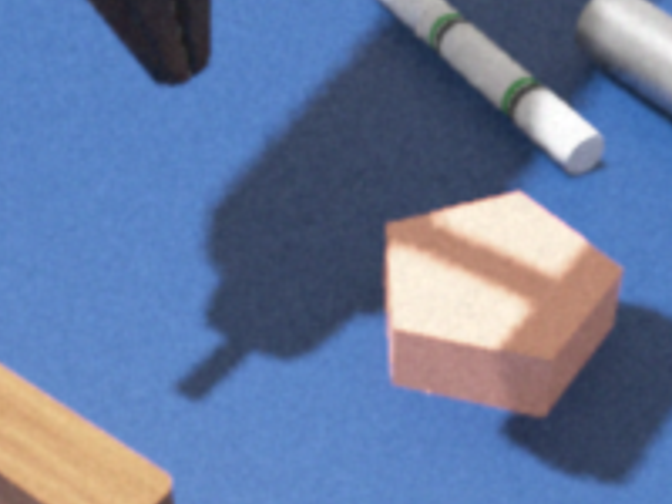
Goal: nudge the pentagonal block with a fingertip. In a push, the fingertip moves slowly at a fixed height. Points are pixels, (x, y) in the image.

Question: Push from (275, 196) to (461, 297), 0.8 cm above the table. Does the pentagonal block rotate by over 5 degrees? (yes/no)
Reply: yes
